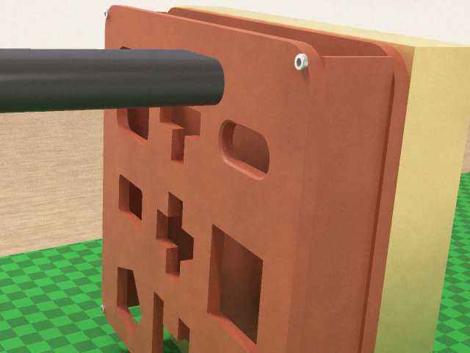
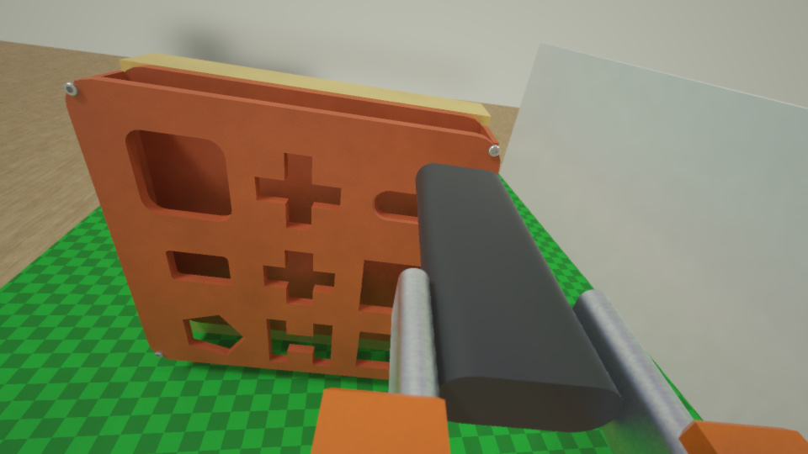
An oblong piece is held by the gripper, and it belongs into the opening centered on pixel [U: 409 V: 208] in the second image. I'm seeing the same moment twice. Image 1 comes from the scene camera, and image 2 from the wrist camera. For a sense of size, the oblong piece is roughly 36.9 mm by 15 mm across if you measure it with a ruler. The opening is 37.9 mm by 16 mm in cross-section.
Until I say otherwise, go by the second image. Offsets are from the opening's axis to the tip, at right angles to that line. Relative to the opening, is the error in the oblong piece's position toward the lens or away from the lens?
Toward the lens
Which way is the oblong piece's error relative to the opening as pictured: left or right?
Right
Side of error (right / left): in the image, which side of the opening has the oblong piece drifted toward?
Right
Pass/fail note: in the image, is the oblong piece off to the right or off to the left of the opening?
Off to the right
